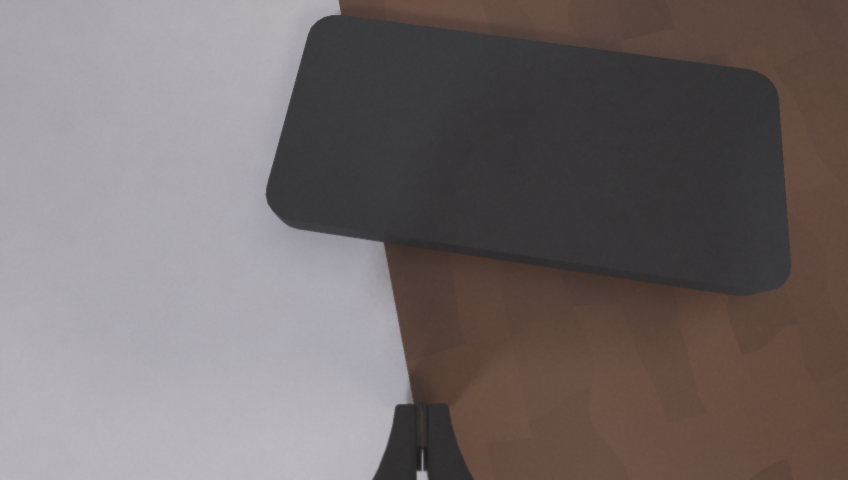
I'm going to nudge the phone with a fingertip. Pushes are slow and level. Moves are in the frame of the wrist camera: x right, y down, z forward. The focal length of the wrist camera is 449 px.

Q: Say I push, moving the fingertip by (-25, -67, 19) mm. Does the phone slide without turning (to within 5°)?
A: No

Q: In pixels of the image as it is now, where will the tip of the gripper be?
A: (341, 175)

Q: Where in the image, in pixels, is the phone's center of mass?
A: (527, 147)

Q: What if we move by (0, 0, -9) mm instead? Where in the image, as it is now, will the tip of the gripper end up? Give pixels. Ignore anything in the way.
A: (421, 427)
